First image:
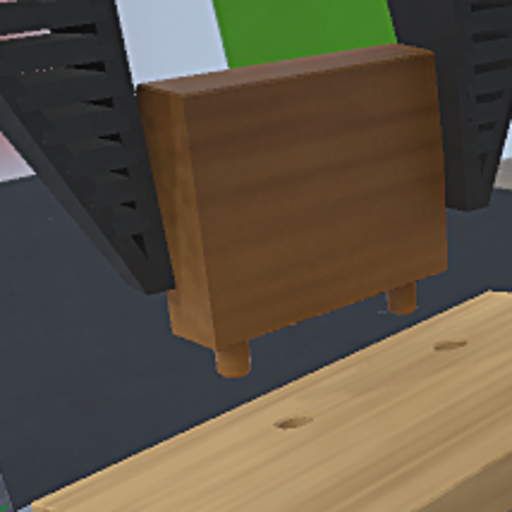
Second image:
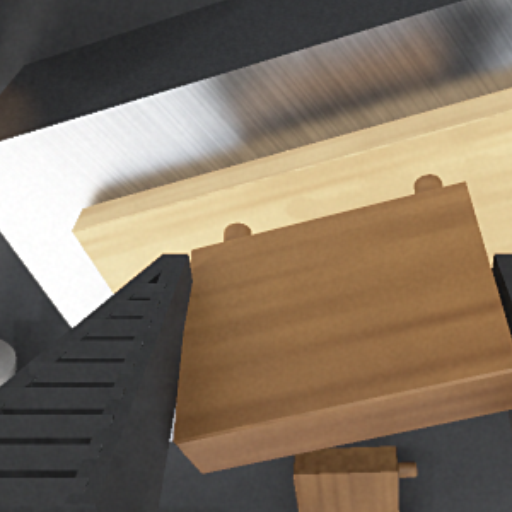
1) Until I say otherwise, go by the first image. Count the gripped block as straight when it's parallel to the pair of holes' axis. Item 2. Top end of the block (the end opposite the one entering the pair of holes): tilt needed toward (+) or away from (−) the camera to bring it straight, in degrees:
-6°
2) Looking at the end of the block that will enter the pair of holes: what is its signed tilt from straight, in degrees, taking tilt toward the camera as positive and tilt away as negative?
-6°
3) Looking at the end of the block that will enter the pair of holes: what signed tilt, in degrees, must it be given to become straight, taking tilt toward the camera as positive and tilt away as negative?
6°
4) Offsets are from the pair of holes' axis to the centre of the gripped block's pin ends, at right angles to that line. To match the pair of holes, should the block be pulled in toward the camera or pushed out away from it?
Pulled in
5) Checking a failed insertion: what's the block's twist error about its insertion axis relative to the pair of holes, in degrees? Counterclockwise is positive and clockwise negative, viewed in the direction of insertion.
-2°
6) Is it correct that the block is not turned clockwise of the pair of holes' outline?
No
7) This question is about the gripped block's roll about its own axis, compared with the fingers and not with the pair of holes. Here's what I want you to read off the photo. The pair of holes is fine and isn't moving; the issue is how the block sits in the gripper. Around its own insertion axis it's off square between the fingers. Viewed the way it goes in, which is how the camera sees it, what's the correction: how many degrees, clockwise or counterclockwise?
16 degrees clockwise
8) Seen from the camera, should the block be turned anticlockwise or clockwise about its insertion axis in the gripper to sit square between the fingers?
Clockwise
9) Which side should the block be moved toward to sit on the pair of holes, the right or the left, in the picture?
right
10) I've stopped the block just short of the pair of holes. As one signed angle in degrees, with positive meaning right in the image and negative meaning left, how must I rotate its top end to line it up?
-7°
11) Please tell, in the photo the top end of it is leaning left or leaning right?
right
